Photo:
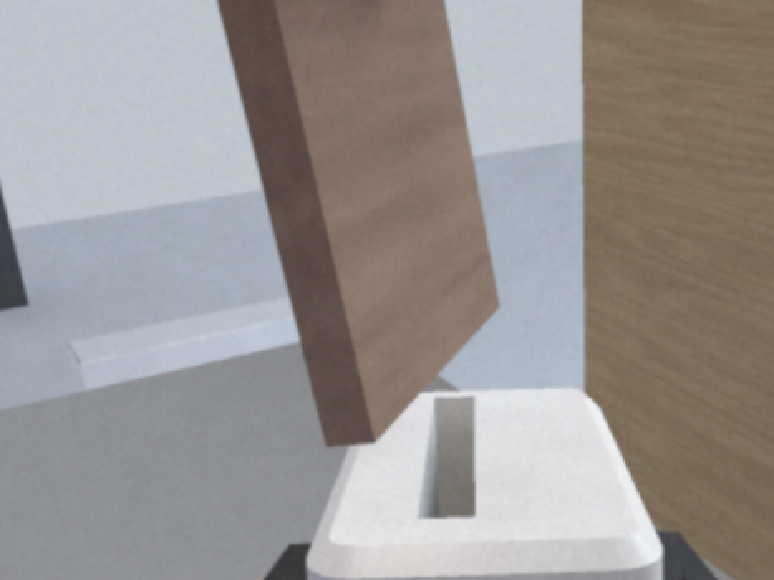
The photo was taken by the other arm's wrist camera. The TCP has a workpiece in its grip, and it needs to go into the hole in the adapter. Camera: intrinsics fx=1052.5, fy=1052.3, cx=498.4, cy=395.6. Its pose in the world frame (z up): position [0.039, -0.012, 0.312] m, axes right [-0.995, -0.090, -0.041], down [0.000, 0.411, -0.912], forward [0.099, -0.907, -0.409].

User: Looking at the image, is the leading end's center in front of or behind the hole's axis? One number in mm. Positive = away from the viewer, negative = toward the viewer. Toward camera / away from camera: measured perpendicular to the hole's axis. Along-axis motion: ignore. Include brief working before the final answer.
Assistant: Leading end at (427, 366), hole at (451, 446)
Gap along the axis ≈ 9.9 mm
Pushed straight in, it lands at (431, 453)
Its miss has a component of 6.3 px toward the viewer
Scale that way ≈ 2.64 px/mm
Offset = 6.3 / 2.64 = 2.4 mm
=> -2.4
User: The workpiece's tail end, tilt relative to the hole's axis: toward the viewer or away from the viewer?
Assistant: toward
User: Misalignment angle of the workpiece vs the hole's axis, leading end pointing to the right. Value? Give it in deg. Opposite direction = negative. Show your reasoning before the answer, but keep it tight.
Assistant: Leading end at (427, 366)
30 mm back along its center line: (369, 82)
If it were straight, that would be at (415, 77)
The difference has a component of 45.9 px to the left
At about 9.98 px/mm, that's 45.9 / 9.98 = 4.6 mm
Its tail end leans asin(4.6 / 30) = 9° that way, so its leading end points to the right
=> 9
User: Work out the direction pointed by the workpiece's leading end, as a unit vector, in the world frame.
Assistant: [-0.14, 0.09, -0.99]
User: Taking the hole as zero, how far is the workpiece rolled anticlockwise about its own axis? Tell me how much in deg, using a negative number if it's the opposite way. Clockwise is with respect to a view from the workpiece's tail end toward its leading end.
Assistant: -16
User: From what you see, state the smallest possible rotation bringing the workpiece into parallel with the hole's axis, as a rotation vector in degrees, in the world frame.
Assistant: [5, -8, -1]
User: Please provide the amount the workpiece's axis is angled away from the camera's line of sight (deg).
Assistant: 74 degrees
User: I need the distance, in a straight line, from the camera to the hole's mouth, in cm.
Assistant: 11.9 cm
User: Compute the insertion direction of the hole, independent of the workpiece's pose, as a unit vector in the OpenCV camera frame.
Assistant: [0.02, 0.97, 0.25]
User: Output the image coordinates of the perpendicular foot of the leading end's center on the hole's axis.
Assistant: (447, 360)
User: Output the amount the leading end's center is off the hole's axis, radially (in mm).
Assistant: 3.2 mm
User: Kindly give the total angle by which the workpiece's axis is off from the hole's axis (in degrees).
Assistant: 9 degrees
